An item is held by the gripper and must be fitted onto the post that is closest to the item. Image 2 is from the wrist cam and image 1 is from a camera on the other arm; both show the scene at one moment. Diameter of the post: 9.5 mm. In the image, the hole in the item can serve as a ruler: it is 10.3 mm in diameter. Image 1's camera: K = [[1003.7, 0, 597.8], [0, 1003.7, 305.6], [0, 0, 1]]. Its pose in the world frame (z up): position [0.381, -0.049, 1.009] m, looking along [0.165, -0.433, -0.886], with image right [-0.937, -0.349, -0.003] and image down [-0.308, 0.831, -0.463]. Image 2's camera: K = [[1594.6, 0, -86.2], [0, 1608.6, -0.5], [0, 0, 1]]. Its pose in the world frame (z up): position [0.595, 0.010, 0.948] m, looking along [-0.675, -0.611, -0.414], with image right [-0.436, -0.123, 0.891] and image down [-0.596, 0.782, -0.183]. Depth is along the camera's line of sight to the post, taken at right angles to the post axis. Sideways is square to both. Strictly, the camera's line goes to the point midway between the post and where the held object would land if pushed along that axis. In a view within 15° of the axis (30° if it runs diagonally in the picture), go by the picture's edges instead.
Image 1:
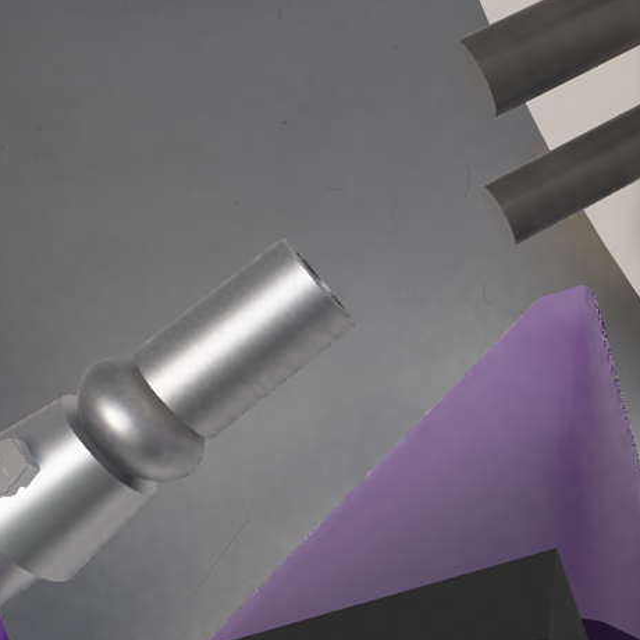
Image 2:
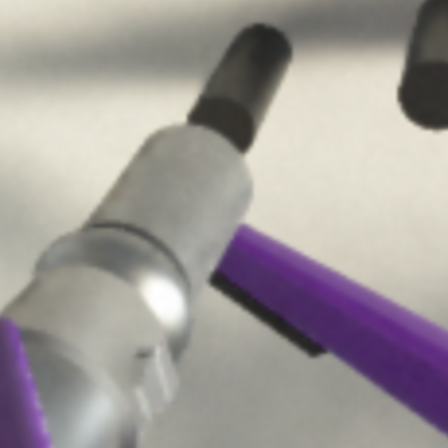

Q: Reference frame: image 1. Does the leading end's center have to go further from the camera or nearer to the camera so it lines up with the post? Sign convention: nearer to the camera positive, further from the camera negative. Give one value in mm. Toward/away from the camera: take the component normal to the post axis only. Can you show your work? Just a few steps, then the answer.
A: Image 1: leading end at (320, 280), post at (497, 217)
Image 2: leading end at (194, 177), post at (220, 129)
Let g be the gap along the axis, d the offset away from image 1's camera, and s the offset downward in image 1
s ≈ -3.5 mm
In image 1 it looks 24.4 mm out along the axis: 0.98 g + 0.21 d = 24.4
In image 2 it looks 0.0 mm across the axis (right is positive): -0.99 d + 0.14 s = 0.0
Solving: g = 25.0 mm, d = -0.5 mm
Answer: -0.5
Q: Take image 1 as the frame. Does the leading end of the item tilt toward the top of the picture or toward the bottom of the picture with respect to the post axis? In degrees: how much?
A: up, 10 degrees
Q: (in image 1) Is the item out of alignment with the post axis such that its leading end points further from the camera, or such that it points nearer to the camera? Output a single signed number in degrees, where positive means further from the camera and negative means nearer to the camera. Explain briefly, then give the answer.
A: If it were straight, the item would be seen about 88° from end-on
It's seen about 92° from end-on
Its back end leans 92 - 88 = 4° further from the camera, so its leading end points nearer to the camera
Answer: -4
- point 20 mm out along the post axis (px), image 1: (367, 286)
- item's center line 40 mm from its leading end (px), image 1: (63, 481)
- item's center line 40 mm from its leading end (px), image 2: (67, 372)
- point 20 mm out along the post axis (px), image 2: (190, 185)
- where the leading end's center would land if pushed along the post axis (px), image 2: (232, 107)
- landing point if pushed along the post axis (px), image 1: (486, 193)
